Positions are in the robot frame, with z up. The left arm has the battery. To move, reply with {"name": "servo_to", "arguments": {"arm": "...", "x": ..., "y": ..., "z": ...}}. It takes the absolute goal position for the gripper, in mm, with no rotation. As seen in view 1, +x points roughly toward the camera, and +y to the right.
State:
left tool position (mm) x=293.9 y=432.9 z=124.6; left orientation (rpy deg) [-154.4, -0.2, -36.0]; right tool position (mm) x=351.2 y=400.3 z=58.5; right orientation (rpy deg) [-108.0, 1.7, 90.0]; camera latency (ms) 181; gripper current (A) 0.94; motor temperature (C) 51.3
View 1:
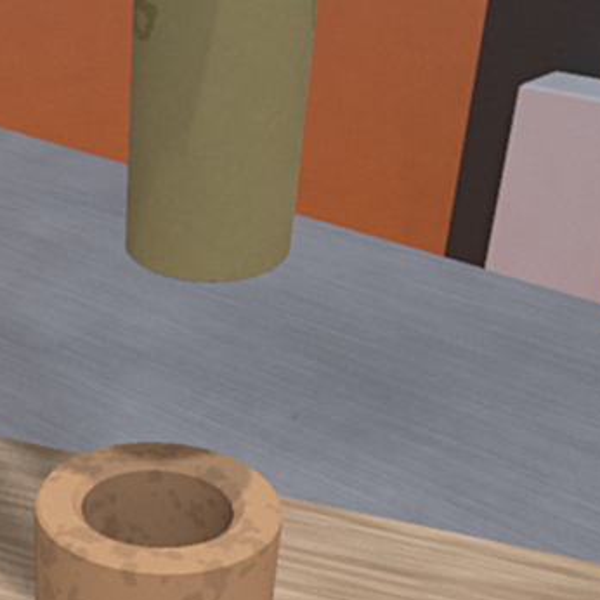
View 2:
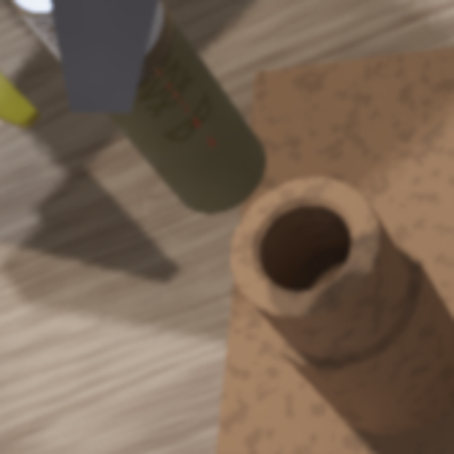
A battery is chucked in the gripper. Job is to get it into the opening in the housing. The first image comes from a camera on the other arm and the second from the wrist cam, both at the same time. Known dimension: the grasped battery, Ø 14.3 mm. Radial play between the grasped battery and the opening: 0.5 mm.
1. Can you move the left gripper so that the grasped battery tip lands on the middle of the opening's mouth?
{"name": "servo_to", "arguments": {"arm": "left", "x": 291.6, "y": 430.1, "z": 97.0}}
